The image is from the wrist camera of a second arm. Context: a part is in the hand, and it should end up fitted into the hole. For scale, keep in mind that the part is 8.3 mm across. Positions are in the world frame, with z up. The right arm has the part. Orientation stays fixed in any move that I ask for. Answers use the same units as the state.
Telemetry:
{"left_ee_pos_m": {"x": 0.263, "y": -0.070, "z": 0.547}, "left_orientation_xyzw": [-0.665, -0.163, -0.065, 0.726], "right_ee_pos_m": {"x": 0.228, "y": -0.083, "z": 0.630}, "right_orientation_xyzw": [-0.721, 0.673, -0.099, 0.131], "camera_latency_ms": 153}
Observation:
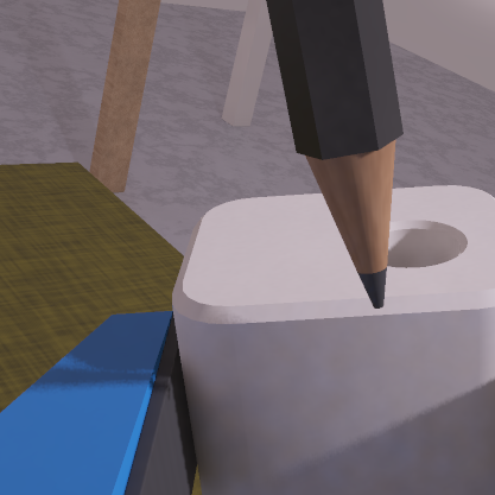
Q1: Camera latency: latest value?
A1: 153 ms
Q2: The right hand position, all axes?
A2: {"x": 0.228, "y": -0.083, "z": 0.630}
